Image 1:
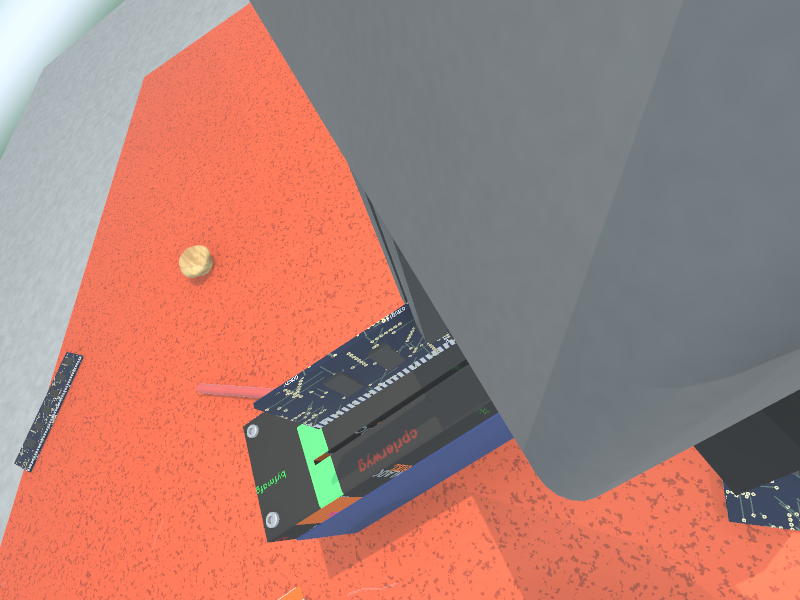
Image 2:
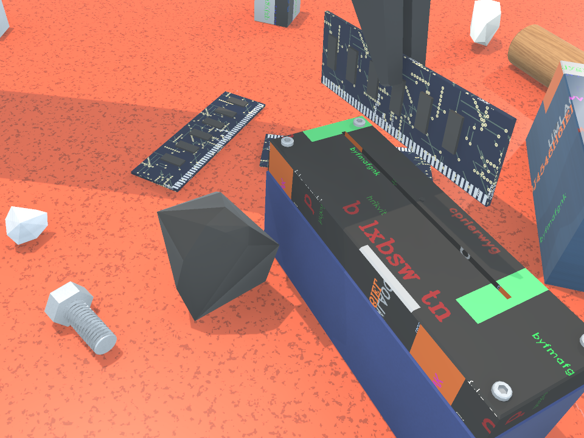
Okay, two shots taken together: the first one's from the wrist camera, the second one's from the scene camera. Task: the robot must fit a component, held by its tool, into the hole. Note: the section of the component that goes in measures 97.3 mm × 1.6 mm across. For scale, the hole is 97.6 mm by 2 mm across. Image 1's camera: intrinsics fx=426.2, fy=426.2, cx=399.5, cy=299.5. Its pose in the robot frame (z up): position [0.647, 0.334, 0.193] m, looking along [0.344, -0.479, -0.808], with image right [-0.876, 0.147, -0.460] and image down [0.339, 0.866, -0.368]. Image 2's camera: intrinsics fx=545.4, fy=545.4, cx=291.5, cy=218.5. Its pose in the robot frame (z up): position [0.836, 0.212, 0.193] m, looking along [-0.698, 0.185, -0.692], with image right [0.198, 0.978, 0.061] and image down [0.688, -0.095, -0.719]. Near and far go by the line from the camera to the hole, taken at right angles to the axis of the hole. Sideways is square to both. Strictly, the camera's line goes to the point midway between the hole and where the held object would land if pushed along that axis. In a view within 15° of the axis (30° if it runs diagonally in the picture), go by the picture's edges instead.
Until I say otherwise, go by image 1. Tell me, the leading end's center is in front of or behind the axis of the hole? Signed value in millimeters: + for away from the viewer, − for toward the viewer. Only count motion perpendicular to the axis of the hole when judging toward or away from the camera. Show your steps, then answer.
Image 1: leading end at (450, 343), hole at (423, 390)
Image 2: leading end at (391, 134), hole at (414, 202)
Let g be the gap along the axis, d the offset away from image 1's camera, and s the offset downward in image 1
s ≈ -17.2 mm
In image 1 it looks -1.8 mm out along the axis: 0.46 g + 0.88 d + 0.11 s = -1.8
In image 2 it looks 21.8 mm out along the axis: 0.77 g - 0.62 d - 0.16 s = 21.8
Solving: g = 17.5 mm, d = -9.0 mm
Final answer: -9.0
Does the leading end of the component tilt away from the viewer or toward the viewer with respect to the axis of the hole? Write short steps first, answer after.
Leading end at (450, 343)
10 mm back along its center line: (440, 331)
If it were straight, that would be at (437, 333)
The difference has a component of 1.2 px toward the viewer
At about 3.17 px/mm, that's 1.2 / 3.17 = 0.4 mm
Its tail end leans asin(0.4 / 10) = 2° that way, so its leading end points away from the viewer
Final answer: Away
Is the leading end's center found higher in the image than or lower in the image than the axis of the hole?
Higher
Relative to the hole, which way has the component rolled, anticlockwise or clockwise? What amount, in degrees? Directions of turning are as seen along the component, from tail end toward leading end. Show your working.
Across its leading end, its midline runs from (325, 423) to (587, 257)
Matched to the hole, that would run from (324, 422) to (588, 258)
So it's rolled about 0°
Final answer: 0°
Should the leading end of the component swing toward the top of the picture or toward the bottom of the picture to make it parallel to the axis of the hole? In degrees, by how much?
5° up
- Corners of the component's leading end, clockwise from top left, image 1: (324, 420), (585, 255), (589, 259), (325, 425)
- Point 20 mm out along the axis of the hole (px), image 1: (395, 377)
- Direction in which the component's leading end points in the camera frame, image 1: [0.39, 0.42, 0.82]
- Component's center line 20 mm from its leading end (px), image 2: (399, 83)
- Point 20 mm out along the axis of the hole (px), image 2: (426, 159)
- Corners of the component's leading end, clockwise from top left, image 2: (324, 85), (327, 84), (484, 201), (480, 203)
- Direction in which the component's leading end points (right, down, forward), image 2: [-0.01, 0.77, 0.63]
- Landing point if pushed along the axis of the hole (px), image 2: (383, 172)
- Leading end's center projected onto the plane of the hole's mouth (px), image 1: (470, 358)
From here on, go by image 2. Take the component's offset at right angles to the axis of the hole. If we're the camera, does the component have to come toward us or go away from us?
toward us
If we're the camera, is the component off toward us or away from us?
away from us
